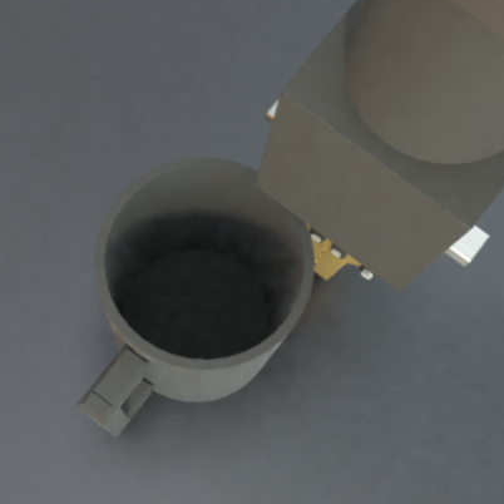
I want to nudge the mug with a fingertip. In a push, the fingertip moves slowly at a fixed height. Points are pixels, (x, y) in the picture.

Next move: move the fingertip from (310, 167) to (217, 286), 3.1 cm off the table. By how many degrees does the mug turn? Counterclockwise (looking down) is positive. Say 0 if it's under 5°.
0
